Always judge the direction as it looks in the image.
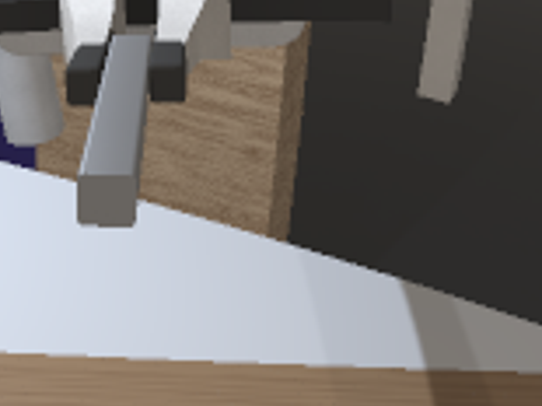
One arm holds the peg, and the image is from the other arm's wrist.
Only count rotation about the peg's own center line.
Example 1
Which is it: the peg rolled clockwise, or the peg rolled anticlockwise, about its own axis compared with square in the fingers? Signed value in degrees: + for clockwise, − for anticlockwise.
4.6
